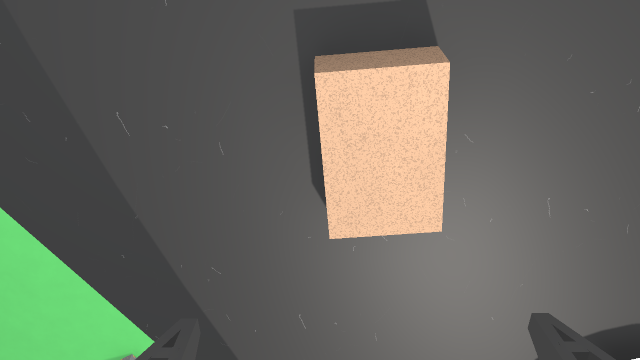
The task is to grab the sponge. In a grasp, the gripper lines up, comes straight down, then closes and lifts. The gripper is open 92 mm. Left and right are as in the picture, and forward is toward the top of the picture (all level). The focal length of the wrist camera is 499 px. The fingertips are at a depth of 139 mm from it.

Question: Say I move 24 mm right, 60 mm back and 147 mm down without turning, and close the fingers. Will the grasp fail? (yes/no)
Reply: no

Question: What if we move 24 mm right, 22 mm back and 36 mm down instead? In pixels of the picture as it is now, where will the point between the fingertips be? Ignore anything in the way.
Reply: [420, 291]

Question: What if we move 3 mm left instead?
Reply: [352, 323]

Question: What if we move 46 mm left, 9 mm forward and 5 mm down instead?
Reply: [196, 287]

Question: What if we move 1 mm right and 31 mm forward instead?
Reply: [372, 232]

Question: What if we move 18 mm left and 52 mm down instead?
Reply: [304, 216]
